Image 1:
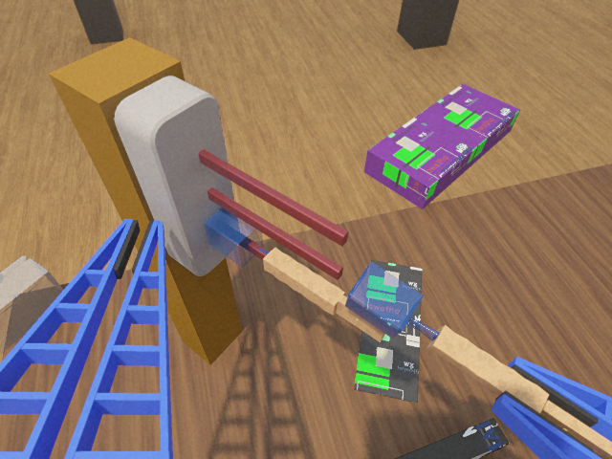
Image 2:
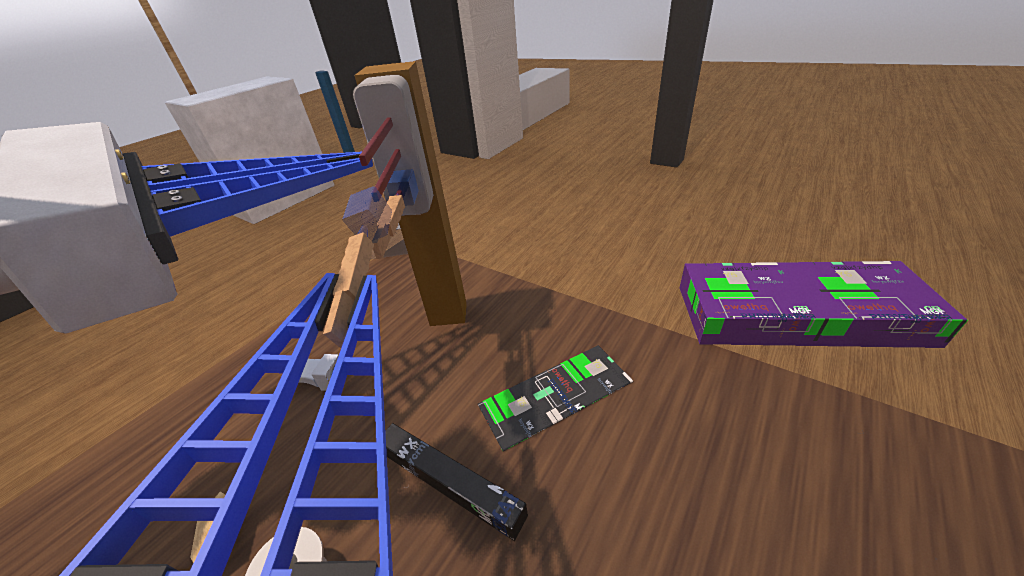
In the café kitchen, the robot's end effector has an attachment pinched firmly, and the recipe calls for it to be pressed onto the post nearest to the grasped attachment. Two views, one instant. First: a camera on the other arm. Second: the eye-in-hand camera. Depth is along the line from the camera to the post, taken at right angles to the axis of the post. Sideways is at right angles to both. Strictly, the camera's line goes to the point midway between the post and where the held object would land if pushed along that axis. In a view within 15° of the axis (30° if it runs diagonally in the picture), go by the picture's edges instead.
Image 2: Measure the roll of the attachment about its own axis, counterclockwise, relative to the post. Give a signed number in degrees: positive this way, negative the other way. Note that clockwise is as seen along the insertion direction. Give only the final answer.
15
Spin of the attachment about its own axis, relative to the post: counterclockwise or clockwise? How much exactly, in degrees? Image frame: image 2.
15° counterclockwise
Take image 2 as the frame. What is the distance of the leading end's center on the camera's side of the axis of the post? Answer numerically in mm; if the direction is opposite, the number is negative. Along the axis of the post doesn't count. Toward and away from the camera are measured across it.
0
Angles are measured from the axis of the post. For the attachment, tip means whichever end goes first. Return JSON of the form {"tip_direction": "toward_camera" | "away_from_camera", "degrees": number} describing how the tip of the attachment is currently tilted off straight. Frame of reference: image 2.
{"tip_direction": "toward_camera", "degrees": 4}
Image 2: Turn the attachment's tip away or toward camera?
away
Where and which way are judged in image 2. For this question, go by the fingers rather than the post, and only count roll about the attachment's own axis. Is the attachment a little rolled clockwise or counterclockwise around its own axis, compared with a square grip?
Counterclockwise
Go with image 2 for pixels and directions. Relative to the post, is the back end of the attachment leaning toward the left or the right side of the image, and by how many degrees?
Toward the right side, 7 degrees
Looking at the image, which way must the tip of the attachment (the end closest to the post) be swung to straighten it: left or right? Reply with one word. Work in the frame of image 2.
right
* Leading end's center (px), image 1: (357, 284)
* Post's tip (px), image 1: (340, 273)
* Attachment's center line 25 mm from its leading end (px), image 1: (424, 329)
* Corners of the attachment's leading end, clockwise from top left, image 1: (371, 260), (365, 274), (344, 306), (347, 295)
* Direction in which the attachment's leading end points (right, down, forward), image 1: [-0.81, -0.53, 0.24]
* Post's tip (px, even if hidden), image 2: (375, 197)
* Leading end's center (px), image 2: (371, 203)
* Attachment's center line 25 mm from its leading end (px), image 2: (363, 235)
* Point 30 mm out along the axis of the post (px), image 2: (359, 227)
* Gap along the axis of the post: 7 mm
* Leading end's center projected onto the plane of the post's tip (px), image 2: (375, 197)
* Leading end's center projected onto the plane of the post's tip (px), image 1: (340, 273)
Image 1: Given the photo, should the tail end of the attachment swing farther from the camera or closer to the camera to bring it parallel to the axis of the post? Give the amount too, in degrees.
8° closer
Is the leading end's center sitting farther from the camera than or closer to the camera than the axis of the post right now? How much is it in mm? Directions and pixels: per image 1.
0 mm
